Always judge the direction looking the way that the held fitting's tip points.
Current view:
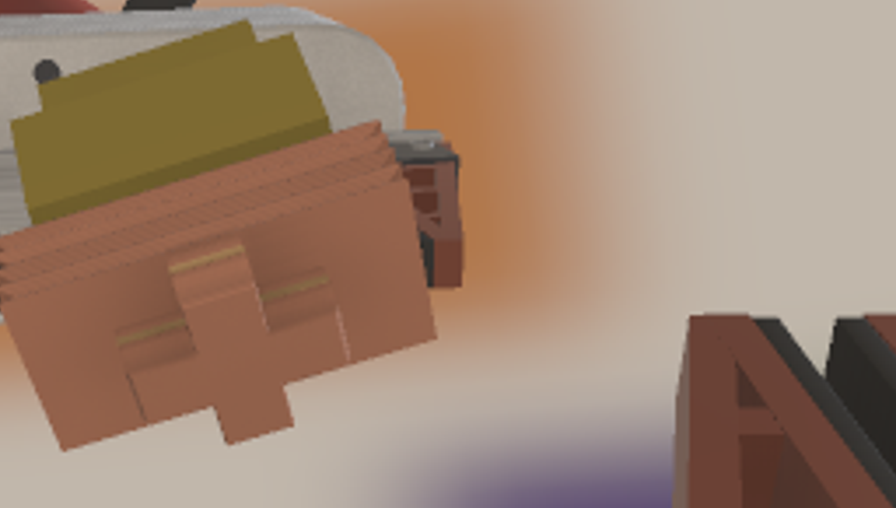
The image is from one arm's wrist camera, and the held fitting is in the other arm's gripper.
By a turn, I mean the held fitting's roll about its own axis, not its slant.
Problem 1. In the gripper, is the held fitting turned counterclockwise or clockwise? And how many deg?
17° clockwise
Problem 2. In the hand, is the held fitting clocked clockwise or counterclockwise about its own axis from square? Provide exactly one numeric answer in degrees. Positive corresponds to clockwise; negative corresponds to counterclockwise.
17
